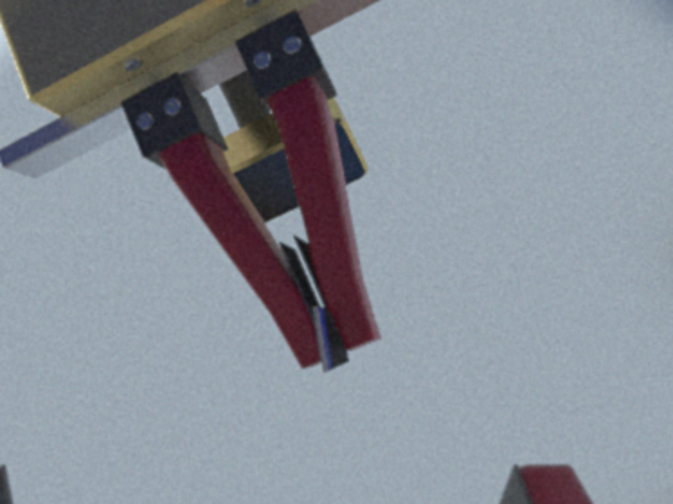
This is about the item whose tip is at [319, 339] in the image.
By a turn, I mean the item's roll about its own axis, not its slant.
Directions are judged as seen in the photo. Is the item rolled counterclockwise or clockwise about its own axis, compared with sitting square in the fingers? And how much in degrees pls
Clockwise, 15°
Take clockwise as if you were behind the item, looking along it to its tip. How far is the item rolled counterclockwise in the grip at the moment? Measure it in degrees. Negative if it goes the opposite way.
15
